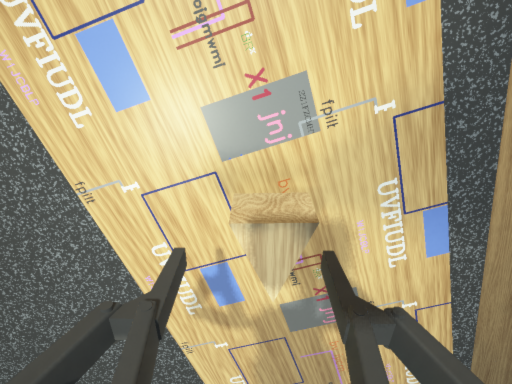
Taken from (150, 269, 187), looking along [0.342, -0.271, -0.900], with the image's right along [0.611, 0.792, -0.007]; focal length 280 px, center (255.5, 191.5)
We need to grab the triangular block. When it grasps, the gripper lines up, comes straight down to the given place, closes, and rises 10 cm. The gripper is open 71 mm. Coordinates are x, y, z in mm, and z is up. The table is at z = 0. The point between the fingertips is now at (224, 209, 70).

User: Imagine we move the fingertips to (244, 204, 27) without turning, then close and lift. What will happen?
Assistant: It's held firmly, and lifts cleanly.

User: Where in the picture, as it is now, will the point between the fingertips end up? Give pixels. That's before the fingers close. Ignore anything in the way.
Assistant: (267, 240)

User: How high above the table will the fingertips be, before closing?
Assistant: 27 mm

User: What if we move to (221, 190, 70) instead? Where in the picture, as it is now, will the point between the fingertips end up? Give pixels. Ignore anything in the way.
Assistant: (222, 271)

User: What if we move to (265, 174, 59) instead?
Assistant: (249, 314)

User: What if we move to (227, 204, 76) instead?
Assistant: (249, 273)

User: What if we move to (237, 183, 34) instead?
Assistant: (236, 254)

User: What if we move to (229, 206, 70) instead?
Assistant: (256, 267)

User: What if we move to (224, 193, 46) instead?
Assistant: (233, 245)

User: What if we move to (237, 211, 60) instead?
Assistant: (270, 260)

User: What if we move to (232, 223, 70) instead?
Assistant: (285, 255)
